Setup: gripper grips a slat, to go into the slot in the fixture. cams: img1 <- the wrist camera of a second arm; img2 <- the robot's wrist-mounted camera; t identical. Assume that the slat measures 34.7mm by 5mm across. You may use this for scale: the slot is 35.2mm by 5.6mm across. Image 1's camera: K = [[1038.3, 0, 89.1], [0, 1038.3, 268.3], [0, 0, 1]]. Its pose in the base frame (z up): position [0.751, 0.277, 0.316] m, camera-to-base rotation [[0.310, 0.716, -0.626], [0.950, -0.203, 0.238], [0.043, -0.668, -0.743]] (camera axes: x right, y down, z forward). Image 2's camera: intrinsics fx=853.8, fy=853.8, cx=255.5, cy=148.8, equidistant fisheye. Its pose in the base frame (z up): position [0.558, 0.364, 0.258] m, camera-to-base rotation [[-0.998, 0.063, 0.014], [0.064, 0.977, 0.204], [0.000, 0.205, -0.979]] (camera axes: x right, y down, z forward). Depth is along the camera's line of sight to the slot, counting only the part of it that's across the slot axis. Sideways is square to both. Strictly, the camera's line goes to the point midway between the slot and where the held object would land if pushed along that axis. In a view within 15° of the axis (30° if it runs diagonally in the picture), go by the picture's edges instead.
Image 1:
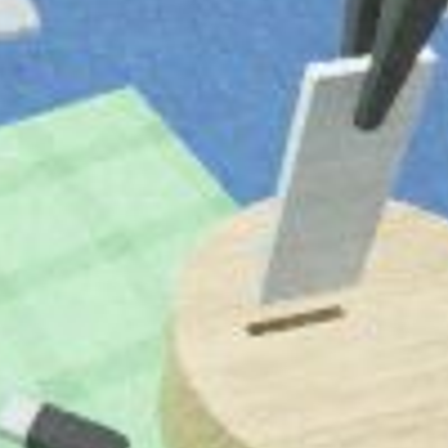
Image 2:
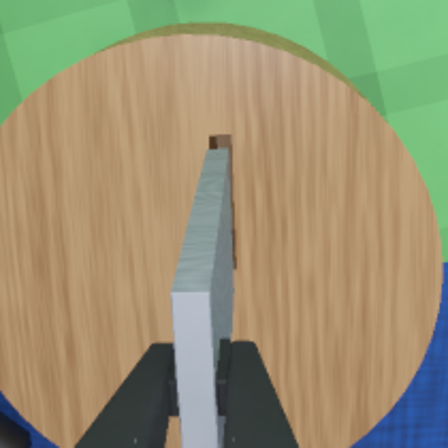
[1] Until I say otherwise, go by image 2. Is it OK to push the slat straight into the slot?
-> Yes. It's lined up and straight, so slide it straight in.
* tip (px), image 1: x=305, y=291
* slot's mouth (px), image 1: x=296, y=321
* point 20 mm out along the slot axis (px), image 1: x=308, y=281
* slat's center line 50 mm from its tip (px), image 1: x=339, y=175
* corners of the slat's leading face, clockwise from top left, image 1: x=251, y=295, x=350, y=275, x=357, y=287, x=257, y=307
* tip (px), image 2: x=220, y=221
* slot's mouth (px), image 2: x=223, y=204
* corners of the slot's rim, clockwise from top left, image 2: x=208, y=135, x=231, y=134, x=236, y=270, x=214, y=270
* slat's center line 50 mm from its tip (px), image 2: x=210, y=302
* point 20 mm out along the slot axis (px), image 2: x=219, y=227
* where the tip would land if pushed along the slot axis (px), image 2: x=223, y=204
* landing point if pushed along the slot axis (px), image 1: x=296, y=321
